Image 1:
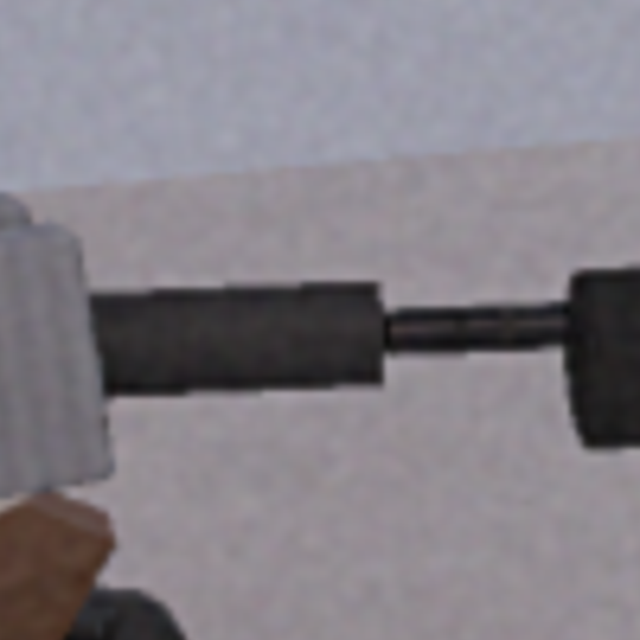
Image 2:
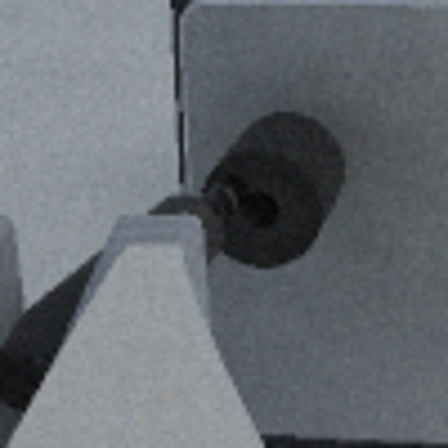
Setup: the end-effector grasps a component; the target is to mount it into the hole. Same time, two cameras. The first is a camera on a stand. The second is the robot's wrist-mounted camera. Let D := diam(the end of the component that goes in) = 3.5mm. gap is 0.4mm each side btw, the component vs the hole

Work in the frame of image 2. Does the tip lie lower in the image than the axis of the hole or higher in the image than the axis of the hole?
higher

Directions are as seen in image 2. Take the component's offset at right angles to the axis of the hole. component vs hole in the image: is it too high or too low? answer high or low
high

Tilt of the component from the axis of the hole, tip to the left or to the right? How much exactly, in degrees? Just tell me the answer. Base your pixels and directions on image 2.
7.0° right

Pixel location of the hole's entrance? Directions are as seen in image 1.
(583, 361)

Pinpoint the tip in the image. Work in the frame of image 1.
(570, 325)

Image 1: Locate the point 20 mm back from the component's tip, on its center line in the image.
(299, 336)

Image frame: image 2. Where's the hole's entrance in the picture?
(260, 209)

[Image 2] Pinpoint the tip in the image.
(235, 189)

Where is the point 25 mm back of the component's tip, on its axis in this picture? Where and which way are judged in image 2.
(141, 271)

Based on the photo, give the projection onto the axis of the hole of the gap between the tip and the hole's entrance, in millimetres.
0.3

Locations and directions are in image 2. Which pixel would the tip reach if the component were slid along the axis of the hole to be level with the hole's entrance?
(235, 188)

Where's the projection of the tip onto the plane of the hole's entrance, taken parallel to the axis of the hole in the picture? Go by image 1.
(574, 324)

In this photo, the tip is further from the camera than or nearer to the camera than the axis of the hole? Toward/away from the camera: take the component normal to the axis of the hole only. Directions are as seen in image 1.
further

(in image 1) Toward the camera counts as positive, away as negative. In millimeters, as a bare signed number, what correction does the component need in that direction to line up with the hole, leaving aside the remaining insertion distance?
2.2
